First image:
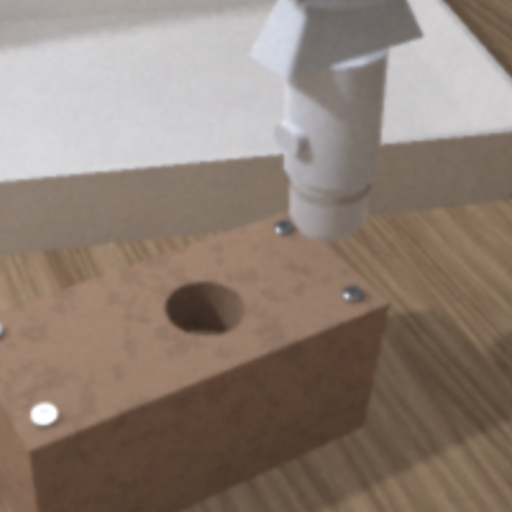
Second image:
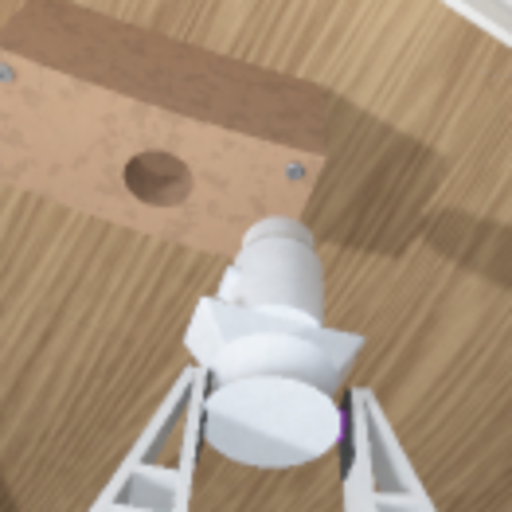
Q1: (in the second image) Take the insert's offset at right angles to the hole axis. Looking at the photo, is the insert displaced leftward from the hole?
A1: No
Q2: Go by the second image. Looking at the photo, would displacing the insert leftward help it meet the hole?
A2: Yes
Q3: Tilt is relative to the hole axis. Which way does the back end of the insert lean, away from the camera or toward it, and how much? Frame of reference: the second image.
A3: Toward the camera, 5 degrees.
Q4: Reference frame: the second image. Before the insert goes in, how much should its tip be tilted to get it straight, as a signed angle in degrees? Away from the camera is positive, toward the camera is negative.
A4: -5°
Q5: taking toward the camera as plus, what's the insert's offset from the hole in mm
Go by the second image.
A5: -4.1 mm
